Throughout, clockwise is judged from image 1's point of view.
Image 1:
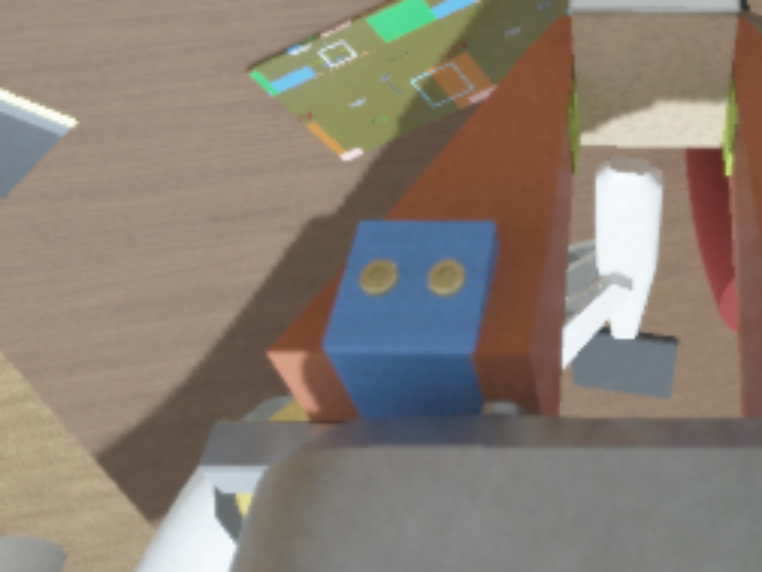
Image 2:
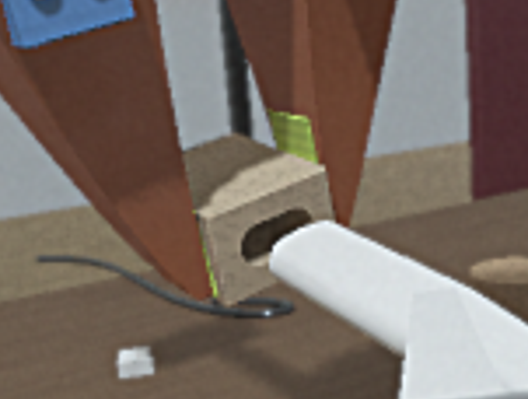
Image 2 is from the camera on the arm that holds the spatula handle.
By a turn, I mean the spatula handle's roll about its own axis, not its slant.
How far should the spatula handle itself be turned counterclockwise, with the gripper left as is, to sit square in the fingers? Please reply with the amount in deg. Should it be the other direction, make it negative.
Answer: 7
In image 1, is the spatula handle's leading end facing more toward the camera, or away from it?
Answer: toward
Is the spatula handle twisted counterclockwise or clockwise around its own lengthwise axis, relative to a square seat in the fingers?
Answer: clockwise
